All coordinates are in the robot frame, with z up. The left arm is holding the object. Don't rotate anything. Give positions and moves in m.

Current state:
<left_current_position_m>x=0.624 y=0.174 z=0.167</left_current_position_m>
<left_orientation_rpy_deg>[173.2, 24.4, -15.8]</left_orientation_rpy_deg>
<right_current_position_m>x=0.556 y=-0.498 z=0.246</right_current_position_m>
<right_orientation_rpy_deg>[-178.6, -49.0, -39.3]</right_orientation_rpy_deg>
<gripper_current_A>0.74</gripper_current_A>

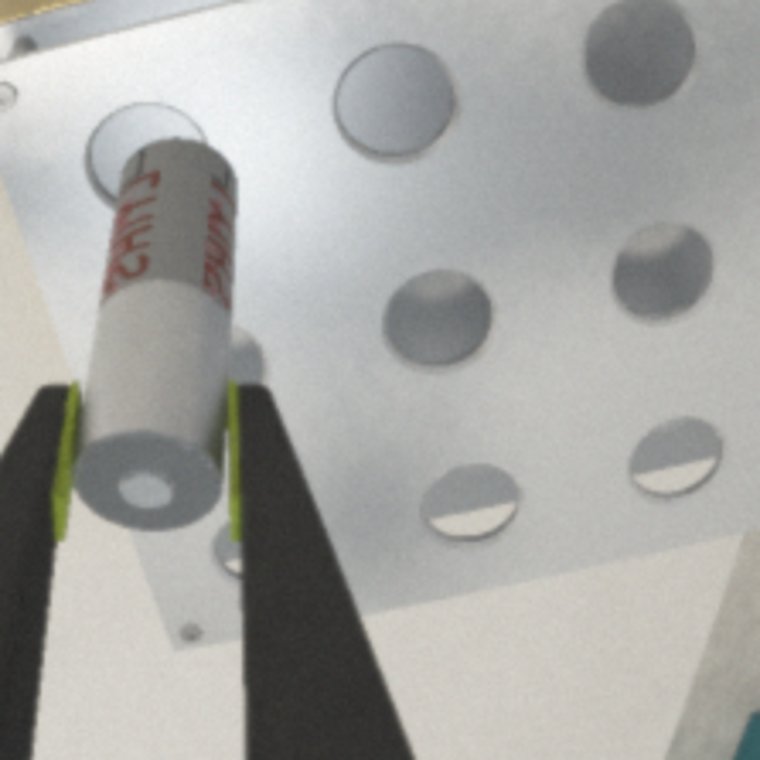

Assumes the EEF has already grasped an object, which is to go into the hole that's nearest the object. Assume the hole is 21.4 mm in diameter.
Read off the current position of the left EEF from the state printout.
x=0.624 y=0.174 z=0.167
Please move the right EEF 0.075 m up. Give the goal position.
x=0.556 y=-0.498 z=0.321
